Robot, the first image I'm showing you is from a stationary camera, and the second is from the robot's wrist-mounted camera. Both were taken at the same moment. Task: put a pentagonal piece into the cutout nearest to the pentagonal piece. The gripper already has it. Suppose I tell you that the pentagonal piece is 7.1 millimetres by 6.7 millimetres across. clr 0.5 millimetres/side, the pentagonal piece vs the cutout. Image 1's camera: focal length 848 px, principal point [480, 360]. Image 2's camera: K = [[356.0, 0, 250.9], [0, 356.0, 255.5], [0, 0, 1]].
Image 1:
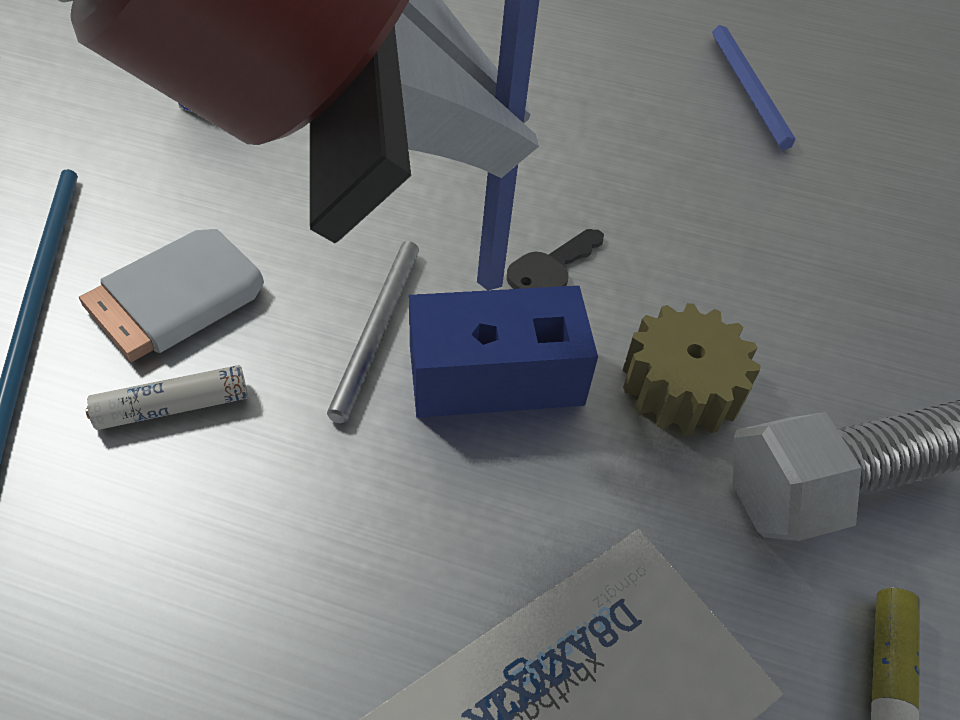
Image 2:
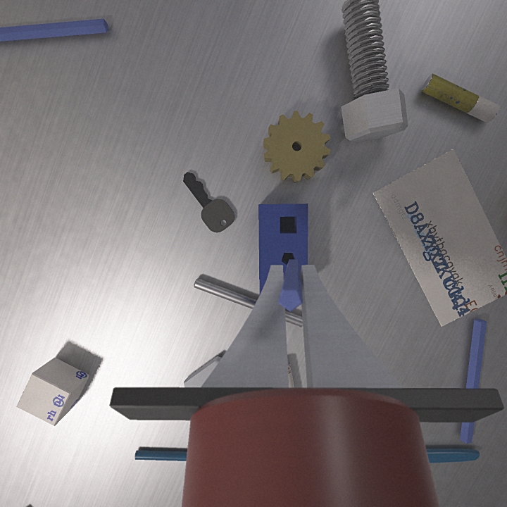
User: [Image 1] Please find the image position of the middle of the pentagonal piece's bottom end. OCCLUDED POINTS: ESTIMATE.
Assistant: [490, 283]
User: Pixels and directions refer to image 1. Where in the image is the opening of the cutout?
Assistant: [485, 333]
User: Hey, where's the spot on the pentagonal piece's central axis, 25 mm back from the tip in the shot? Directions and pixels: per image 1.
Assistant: [498, 208]
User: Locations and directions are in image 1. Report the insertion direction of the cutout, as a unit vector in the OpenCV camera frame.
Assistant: [-0.05, 0.61, 0.79]
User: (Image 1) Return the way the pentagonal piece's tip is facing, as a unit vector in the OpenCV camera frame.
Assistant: [-0.08, 0.68, 0.73]
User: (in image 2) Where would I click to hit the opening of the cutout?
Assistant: [288, 258]
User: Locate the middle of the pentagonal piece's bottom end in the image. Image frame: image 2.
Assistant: [293, 265]
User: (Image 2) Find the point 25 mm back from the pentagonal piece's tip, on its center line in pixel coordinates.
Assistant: [292, 271]
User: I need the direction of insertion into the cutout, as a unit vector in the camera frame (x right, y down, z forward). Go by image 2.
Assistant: [0.04, -0.12, 0.99]
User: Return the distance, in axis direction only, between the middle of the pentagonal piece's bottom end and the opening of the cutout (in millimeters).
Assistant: 22.9
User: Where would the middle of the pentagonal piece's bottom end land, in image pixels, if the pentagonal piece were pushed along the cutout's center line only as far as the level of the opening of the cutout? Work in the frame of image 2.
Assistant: [290, 259]
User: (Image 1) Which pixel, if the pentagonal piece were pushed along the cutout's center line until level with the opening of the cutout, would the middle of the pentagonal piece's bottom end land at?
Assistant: [485, 336]
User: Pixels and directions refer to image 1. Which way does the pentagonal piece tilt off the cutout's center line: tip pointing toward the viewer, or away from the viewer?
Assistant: toward
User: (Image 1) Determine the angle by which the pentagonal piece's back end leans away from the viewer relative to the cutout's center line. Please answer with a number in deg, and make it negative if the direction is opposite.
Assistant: 5.5
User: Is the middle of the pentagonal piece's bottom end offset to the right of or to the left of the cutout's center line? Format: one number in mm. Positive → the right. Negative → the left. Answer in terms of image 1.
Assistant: -0.1
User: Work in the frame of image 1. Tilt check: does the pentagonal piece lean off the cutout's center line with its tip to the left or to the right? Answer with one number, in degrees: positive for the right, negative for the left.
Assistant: -1.0
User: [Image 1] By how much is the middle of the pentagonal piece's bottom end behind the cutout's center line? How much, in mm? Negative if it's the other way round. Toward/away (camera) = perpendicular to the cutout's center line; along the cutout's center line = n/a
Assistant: -1.1
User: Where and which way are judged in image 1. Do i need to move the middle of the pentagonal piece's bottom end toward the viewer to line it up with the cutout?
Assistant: no
